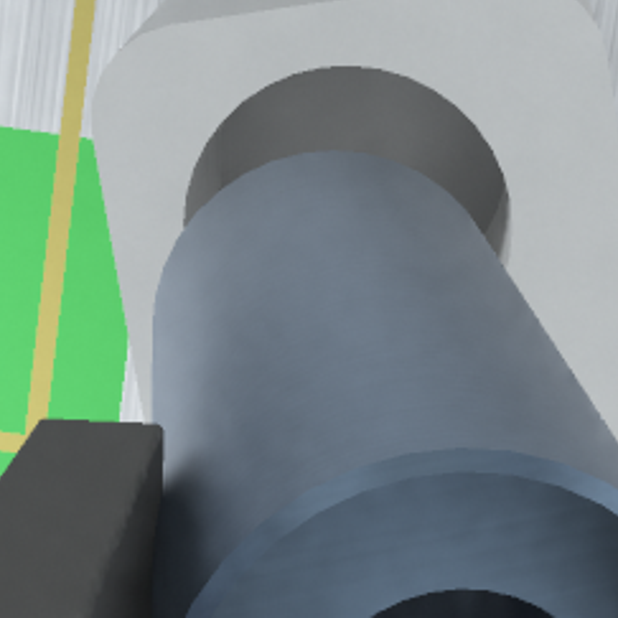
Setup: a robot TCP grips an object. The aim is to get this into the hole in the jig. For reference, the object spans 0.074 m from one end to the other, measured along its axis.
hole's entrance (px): (347, 227)
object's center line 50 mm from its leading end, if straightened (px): (275, 584)

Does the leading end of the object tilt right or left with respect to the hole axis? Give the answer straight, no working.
left

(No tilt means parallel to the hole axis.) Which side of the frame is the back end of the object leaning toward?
Right
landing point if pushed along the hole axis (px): (347, 243)
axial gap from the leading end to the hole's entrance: 25 mm
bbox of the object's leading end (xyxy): [152, 151, 504, 493]
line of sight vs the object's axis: 16°
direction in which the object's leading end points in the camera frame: [-0.15, -0.13, 0.98]

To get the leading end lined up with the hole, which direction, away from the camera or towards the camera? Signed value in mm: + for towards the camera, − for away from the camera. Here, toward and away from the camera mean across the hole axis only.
2

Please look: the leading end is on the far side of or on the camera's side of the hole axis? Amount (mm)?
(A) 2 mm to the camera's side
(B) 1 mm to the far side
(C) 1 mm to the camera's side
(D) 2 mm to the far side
D
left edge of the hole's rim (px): (186, 193)
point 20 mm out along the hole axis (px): (334, 289)
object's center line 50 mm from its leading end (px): (399, 557)

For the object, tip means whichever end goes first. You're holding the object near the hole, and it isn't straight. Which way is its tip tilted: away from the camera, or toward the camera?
away

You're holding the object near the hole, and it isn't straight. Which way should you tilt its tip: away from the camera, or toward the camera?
toward
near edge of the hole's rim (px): (381, 69)
